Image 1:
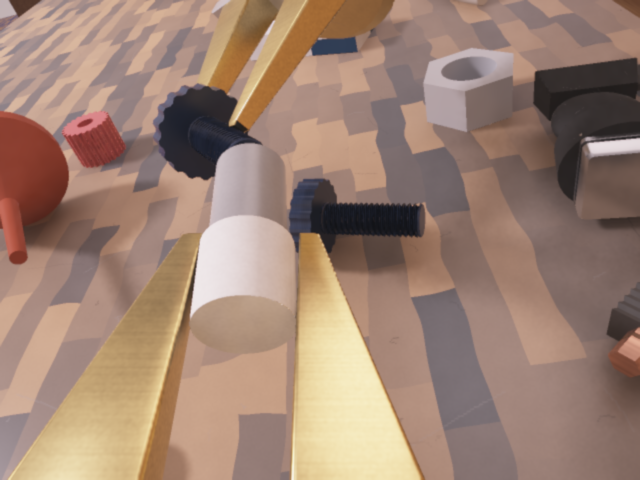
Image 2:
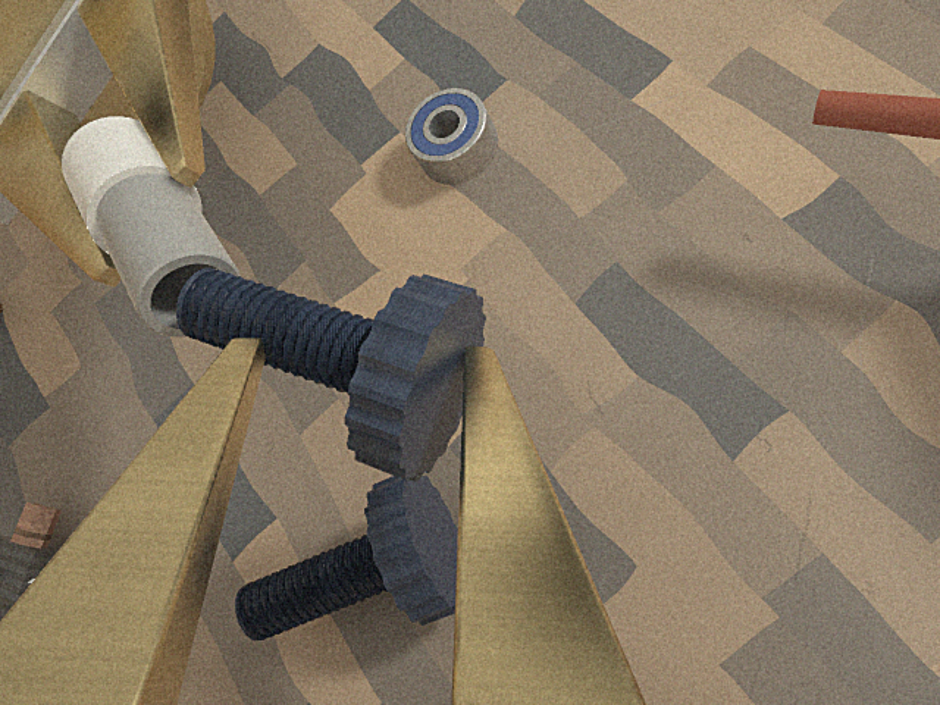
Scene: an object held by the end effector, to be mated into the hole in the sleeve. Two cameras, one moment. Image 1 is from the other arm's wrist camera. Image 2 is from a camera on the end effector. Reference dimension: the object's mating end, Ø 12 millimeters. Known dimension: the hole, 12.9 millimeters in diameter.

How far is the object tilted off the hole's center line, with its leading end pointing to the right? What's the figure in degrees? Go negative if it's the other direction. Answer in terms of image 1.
21.5
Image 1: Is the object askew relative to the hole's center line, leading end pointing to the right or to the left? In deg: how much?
21.5° right
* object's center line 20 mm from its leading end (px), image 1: (221, 145)
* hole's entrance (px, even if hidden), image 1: (251, 170)
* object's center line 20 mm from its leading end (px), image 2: (307, 339)
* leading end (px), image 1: (247, 161)
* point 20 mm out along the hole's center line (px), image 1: (253, 123)
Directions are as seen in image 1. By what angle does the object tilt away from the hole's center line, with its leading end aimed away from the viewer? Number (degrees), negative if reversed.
-26.5
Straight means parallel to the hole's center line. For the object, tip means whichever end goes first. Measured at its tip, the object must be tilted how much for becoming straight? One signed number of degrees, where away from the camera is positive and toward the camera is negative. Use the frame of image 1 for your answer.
+26.5°
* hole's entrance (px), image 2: (191, 297)
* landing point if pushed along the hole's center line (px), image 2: (194, 291)
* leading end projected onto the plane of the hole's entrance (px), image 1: (246, 169)
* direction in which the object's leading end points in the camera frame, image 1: [0.47, 0.36, -0.81]
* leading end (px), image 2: (200, 302)
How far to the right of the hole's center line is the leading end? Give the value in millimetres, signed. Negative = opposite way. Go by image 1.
-1.2
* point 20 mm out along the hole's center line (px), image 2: (235, 375)
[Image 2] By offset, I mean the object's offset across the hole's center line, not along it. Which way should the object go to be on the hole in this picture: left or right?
left
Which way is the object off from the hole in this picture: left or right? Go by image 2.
right
